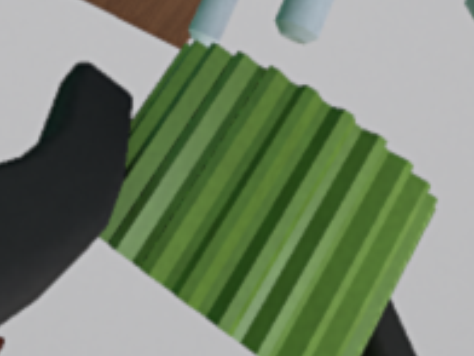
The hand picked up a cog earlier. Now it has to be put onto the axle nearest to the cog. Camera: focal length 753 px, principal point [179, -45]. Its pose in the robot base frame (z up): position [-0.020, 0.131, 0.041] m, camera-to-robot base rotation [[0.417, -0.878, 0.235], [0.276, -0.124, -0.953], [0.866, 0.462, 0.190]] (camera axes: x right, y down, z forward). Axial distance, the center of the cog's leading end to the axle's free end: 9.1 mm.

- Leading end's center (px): [300, 127]
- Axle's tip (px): [292, 38]
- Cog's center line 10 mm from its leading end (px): [248, 215]
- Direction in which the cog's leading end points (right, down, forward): [0.56, -0.76, 0.32]
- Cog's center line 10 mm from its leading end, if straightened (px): [261, 223]
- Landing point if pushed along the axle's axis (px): [334, 46]
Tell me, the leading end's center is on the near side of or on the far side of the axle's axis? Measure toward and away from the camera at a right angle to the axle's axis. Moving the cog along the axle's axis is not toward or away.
Near side
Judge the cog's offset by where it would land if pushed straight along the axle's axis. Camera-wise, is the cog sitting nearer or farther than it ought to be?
nearer
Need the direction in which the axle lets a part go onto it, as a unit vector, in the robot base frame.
[1.00, 0.00, 0.00]
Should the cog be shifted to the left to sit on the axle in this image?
Yes
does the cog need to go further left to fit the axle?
yes
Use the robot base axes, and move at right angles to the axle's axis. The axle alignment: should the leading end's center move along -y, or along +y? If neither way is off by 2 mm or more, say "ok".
-y
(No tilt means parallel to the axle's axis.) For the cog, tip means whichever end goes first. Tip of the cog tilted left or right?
Right
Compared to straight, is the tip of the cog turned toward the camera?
No
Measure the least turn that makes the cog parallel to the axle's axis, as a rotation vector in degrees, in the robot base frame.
[0, 11, 3]
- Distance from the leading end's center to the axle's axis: 6.4 mm
